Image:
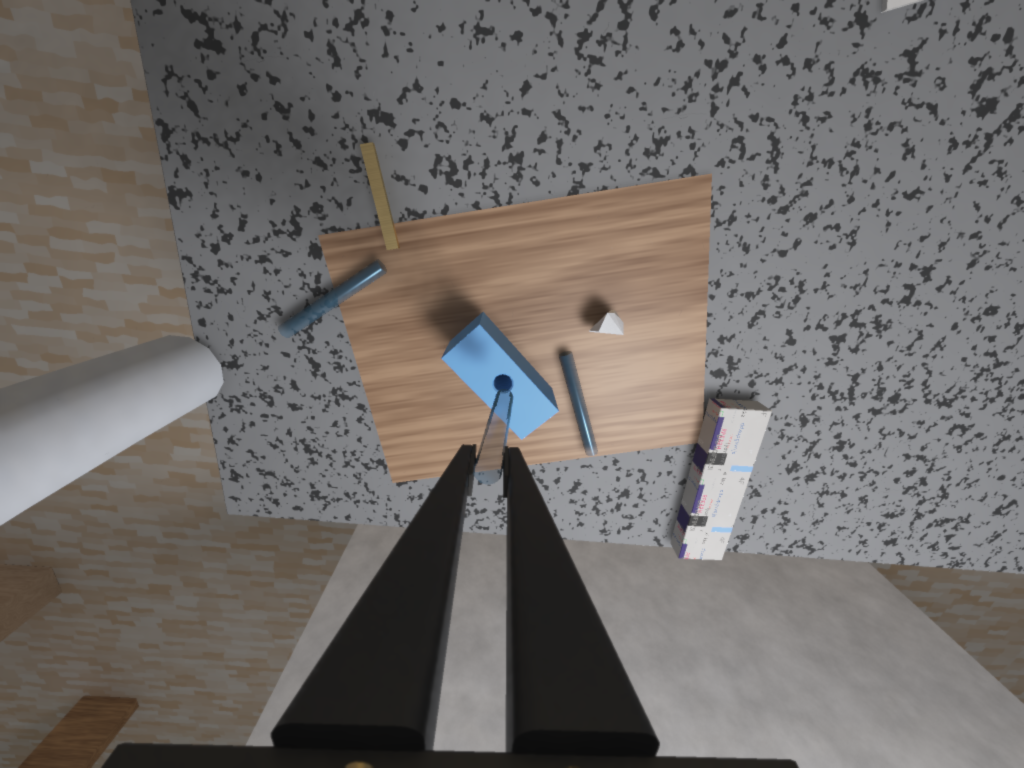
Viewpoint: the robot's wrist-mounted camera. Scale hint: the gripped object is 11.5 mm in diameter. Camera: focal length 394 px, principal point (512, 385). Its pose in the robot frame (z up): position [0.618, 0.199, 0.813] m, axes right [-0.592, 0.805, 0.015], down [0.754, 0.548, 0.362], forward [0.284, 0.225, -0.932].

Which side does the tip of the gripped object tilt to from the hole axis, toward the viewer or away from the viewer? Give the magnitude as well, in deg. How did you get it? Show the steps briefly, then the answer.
If it were straight, the gripped object would be seen about 23° from end-on
It's seen about 18° from end-on
Its rear end leans 23 - 18 = 5° toward the viewer, so its tip points away from the viewer
So: Away, 5°
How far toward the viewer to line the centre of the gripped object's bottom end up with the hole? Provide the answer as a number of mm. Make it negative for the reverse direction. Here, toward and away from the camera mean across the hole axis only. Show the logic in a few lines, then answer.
Tip at (504, 397), hole at (502, 383)
Gap along the axis ≈ 39.7 mm
Pushed straight in, it lands at (504, 375)
Its miss has a component of 7.8 px toward the viewer
Scale that way ≈ 1.29 px/mm
Offset = 7.8 / 1.29 = 6.0 mm
So: -6.0
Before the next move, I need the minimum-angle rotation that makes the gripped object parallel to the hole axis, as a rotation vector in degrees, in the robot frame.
[-6, 2, 0]
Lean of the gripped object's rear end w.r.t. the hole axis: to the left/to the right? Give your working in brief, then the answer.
Tip at (504, 397)
50 mm back along its center line: (497, 426)
If it were straight, that would be at (504, 435)
The difference has a component of 6.4 px to the left
At about 1.97 px/mm, that's 6.4 / 1.97 = 3.2 mm
Its rear end leans asin(3.2 / 50) = 4° that way, so its tip points to the right
So: Left
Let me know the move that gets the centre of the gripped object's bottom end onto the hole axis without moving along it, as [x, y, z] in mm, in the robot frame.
[5.7, 2.4, 0.0]
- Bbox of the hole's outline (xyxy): [493, 374, 512, 392]
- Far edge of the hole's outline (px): (502, 392)
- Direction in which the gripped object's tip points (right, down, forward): [0.05, -0.27, 0.96]
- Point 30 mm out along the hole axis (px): (502, 399)
